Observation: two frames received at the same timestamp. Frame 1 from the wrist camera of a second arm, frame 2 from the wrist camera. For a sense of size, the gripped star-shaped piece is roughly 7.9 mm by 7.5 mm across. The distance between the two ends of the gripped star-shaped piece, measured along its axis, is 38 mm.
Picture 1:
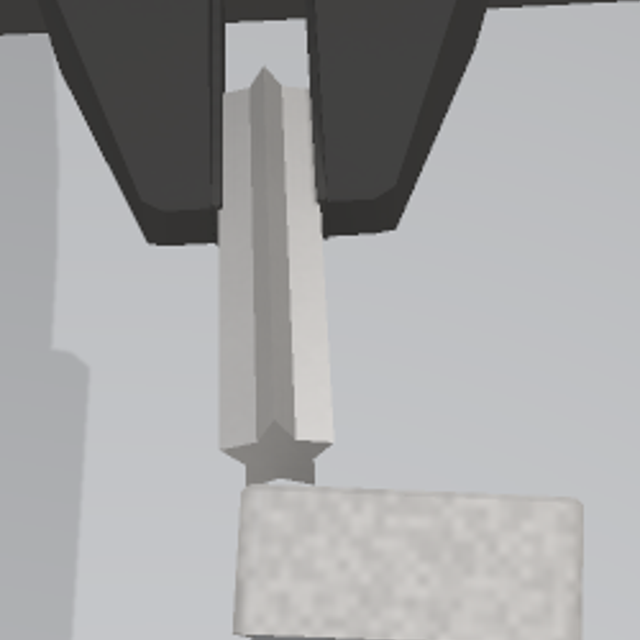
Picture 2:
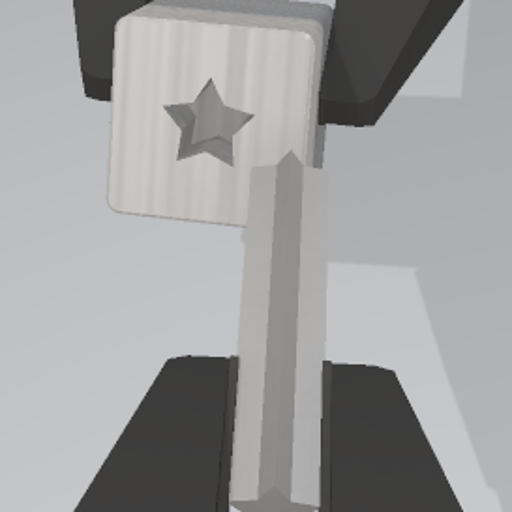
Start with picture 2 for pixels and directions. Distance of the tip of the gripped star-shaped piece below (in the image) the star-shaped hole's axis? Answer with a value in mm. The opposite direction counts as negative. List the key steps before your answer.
Tip at (289, 177), star-shaped hole at (207, 125)
Gap along the axis ≈ 3.2 mm
Pushed straight in, it lands at (293, 170)
Its miss has a component of 41.6 px toward the bottom of the picture
Scale that way ≈ 9.23 px/mm
Offset = 41.6 / 9.23 = 4.5 mm
=> 4.5
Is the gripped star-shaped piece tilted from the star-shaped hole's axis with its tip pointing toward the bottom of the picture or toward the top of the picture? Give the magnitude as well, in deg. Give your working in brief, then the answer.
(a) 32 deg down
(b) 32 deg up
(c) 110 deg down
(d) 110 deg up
Tip at (289, 177)
30 mm back along its center line: (277, 430)
If it were straight, that would be at (244, 269)
The difference has a component of 180.0 px toward the bottom of the picture
At about 11.34 px/mm, that's 180.0 / 11.34 = 15.9 mm
Its tail end leans asin(15.9 / 30) = 32° that way, so its tip points toward the top of the picture
=> b
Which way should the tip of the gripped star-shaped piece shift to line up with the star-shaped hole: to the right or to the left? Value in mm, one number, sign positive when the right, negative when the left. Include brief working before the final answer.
Tip at (289, 177), star-shaped hole at (207, 125)
Gap along the axis ≈ 3.2 mm
Pushed straight in, it lands at (293, 170)
Its miss has a component of 85.9 px to the right
Scale that way ≈ 9.41 px/mm
Offset = 85.9 / 9.41 = 9.1 mm
=> -9.1
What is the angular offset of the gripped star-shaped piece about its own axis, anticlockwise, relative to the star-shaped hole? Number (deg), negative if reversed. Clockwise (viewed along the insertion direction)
0
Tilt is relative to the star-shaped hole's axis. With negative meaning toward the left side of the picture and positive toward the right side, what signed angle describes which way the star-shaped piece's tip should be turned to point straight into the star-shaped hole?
+4°
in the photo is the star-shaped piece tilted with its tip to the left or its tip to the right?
left
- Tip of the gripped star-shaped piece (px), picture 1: (277, 457)
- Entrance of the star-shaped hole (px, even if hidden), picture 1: (412, 505)
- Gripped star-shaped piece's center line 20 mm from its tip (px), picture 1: (271, 253)
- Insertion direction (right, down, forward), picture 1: [-0.04, 0.97, -0.24]
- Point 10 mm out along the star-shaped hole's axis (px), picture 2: (188, 146)
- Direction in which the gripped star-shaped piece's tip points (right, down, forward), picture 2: [0.05, -0.68, 0.74]
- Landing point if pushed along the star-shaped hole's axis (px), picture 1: (275, 504)
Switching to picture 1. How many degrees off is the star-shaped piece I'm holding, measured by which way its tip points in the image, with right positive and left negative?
5°
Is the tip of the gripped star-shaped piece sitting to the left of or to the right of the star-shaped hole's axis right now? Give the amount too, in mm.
9.3 mm left
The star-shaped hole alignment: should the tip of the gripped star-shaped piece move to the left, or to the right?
Right
